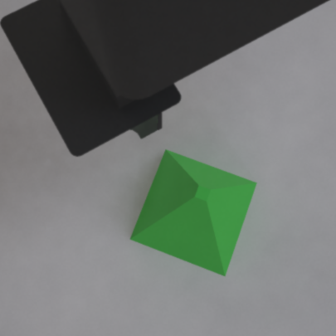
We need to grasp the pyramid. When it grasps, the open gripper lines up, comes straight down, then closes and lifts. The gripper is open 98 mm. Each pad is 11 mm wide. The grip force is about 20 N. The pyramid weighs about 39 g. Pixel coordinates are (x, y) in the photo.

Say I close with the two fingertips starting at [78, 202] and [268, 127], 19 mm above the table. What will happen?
It slips out of the fingers as they lift.
